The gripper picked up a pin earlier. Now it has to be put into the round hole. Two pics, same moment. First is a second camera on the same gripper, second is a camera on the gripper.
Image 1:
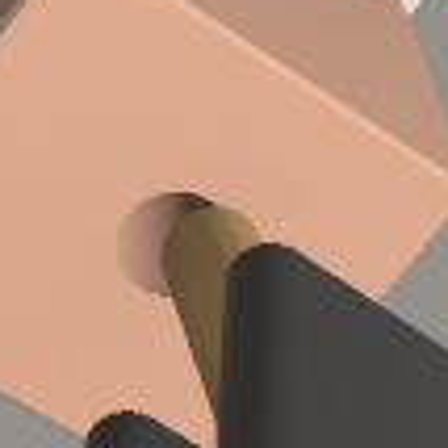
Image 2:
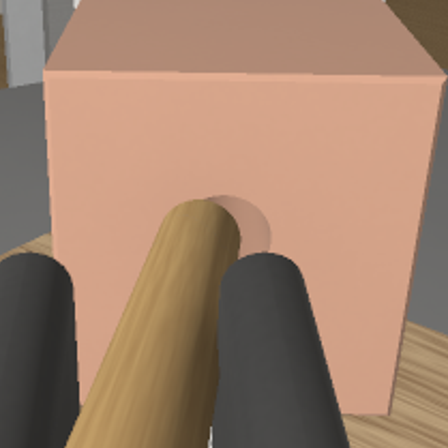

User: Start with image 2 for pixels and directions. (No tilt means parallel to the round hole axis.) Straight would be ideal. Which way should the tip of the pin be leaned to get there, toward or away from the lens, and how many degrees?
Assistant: Toward the lens, 8°

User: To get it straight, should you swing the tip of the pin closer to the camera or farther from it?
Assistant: closer

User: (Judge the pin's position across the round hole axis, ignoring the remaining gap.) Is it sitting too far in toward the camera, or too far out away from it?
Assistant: Too far in toward the camera

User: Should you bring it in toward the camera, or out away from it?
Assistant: Out away from it

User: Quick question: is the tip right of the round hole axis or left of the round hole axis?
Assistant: Left

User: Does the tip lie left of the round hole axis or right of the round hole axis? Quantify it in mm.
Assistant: Left, 2.4 mm

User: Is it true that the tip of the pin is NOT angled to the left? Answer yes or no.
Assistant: yes

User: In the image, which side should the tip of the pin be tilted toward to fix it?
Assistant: Left
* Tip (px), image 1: (210, 251)
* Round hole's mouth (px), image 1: (176, 245)
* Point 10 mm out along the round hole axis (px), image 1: (179, 310)
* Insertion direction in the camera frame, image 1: [-0.08, -0.34, 0.94]
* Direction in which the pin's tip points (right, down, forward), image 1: [-0.24, -0.33, 0.91]
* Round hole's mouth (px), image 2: (222, 239)
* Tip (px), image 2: (199, 238)
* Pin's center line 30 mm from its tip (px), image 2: (158, 381)
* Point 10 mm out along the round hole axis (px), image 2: (225, 287)
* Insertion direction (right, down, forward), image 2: [0.05, -0.48, 0.88]
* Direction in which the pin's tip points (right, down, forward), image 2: [0.15, -0.36, 0.92]
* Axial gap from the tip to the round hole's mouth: 3.1 mm
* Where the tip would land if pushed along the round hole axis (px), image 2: (199, 225)
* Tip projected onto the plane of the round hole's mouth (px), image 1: (209, 232)
